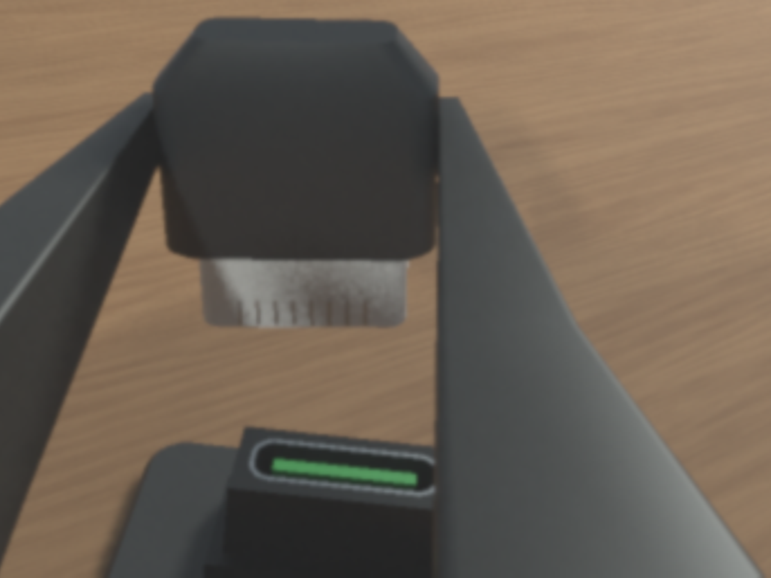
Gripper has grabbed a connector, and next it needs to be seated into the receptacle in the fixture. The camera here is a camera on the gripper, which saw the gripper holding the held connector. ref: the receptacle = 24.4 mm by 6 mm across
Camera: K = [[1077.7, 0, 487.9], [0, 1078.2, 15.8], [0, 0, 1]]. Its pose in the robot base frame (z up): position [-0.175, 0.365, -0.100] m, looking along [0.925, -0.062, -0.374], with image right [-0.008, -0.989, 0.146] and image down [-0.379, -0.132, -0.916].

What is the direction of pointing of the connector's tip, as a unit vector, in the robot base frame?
[0.00, -0.11, -0.99]

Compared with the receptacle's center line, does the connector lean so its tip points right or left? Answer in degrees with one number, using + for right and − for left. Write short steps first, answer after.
Tip at [306, 313]
30 mm back along its center line: [298, 87]
If it were straight, that would be at [329, 89]
The difference has a component of 30.4 px left
At about 9.29 px/mm, that's 30.4 / 9.29 = 3.3 mm
Its top leans asin(3.3 / 30) = 6° that way, so its tip points right
Answer: 6

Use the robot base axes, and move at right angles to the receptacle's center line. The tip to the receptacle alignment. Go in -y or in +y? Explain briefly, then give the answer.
Move right ≈ 7.1 mm, along [0.05, -1.00, 0.00]
Move away from the camera ≈ 5.2 mm, along [1.00, 0.05, 0.00]
y: 7.1 × -1.0 + 5.2 × 0.05 = -6.8 mm
Answer: -y

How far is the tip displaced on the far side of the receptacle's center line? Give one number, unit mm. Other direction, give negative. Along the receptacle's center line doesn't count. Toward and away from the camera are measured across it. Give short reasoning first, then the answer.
Tip at [306, 313], receptacle at [345, 467]
Gap along the axis ≈ 28.8 mm
Pushed straight in, it lands at [287, 494]
Its miss has a component of 31.1 px towards the camera
Scale that way ≈ 5.97 px/mm
Offset = 31.1 / 5.97 = 5.2 mm
Answer: -5.2

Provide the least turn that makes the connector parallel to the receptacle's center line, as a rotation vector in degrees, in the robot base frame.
[6, 0, 0]

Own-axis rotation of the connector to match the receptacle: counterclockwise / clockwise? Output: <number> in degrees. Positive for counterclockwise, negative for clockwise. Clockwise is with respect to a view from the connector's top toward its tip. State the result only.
-2

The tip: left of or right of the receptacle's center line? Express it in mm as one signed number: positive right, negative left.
-7.1

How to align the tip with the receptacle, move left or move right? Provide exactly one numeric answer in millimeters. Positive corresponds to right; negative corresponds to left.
7.1

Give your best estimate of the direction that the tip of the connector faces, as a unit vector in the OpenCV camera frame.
[-0.04, 0.92, 0.38]

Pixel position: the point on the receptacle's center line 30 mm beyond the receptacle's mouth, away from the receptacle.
[369, 283]
